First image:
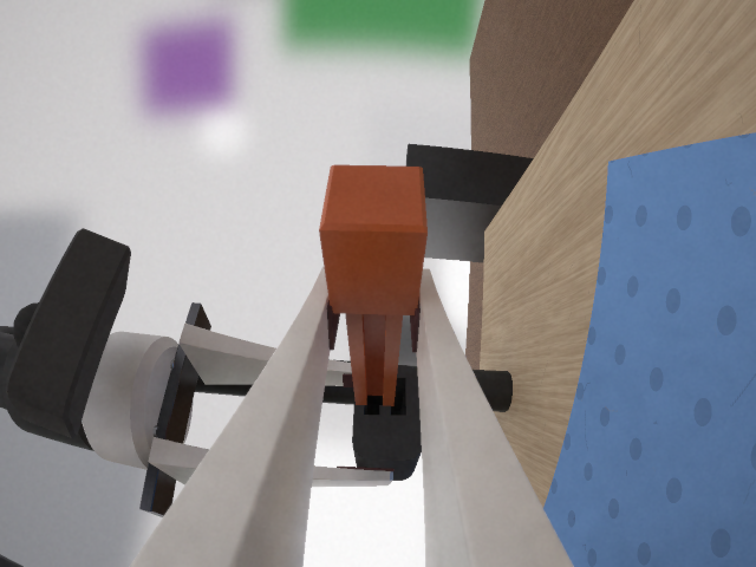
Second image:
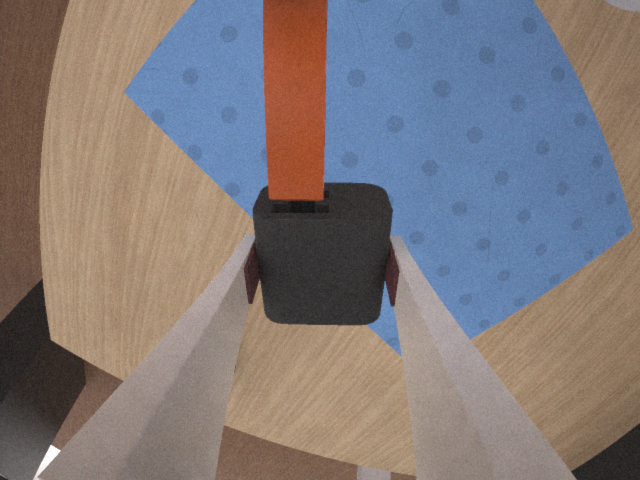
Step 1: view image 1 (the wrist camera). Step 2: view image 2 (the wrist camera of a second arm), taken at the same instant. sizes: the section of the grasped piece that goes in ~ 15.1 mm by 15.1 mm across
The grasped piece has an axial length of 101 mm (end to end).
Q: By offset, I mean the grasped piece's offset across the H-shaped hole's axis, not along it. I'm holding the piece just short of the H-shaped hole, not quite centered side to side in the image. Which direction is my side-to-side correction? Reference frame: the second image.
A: Rightward.

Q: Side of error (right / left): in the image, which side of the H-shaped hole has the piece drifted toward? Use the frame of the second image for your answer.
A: Left

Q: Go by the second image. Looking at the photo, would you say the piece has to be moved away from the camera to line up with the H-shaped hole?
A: Yes

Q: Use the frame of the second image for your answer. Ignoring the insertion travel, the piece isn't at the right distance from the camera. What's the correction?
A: Move it farther from the camera.
